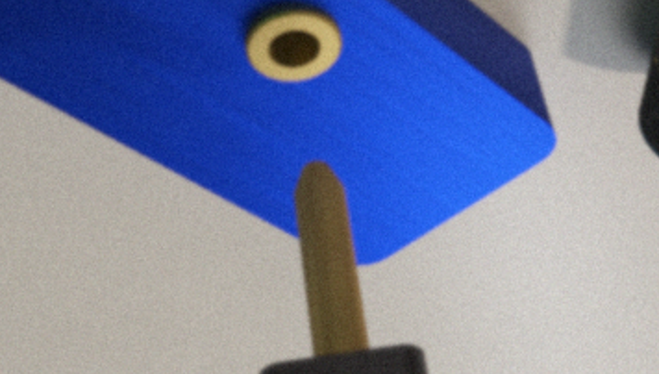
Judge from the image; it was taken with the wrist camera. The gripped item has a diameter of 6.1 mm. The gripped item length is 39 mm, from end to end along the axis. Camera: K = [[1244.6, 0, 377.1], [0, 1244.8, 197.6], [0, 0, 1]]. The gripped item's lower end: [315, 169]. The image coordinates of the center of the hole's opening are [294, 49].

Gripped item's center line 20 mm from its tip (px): [335, 306]
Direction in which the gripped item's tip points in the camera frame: [-0.14, -0.75, 0.64]
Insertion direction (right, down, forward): [-0.14, -0.78, 0.61]
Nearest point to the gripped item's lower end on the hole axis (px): [303, 117]
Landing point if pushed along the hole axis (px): [306, 102]
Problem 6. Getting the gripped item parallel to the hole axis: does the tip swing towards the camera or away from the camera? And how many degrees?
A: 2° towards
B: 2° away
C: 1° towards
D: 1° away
A
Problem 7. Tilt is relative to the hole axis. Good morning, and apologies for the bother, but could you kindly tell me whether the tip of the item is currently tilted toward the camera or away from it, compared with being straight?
Away
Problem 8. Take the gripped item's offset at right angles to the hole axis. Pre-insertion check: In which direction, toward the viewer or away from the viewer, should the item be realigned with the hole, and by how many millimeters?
Toward the viewer, 9.5 mm
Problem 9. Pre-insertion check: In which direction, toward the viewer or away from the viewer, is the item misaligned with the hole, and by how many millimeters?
Away from the viewer, 9.5 mm
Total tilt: 2°
